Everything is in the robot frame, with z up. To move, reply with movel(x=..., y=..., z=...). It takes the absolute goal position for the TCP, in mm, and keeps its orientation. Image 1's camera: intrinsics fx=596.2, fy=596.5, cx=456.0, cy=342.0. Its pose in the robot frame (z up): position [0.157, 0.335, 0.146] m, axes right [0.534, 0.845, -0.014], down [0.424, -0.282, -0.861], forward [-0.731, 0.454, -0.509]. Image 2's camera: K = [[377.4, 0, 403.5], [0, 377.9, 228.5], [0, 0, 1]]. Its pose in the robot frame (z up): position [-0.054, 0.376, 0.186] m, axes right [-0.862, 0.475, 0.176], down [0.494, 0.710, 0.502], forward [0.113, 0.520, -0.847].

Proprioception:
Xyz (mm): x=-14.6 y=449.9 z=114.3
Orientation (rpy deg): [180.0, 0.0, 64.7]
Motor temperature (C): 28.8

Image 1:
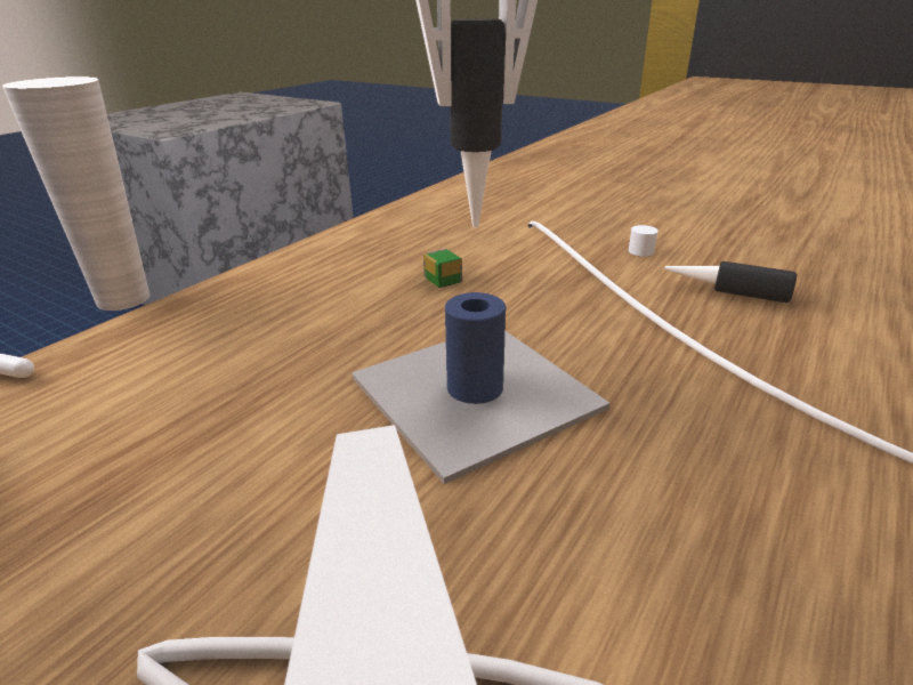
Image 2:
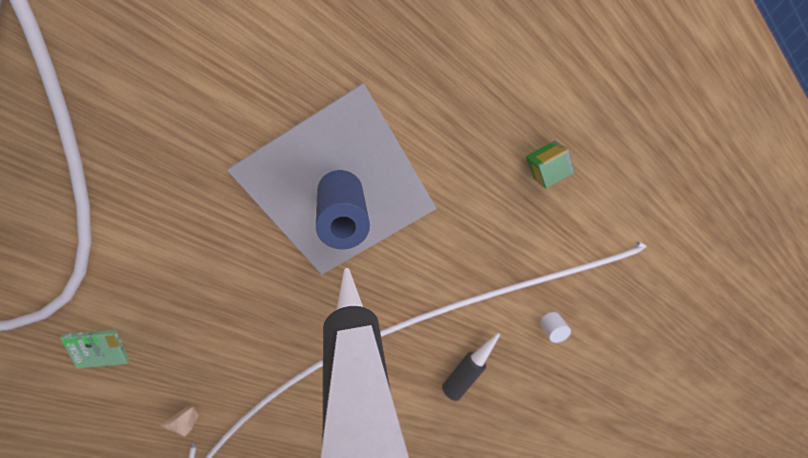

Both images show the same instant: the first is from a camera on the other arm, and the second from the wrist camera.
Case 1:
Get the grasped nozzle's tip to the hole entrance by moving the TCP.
movel(x=-14.6, y=449.9, z=82.7)
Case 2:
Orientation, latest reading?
[180.0, 0.0, 64.7]
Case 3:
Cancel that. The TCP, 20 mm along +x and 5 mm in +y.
movel(x=5.4, y=454.9, z=114.3)
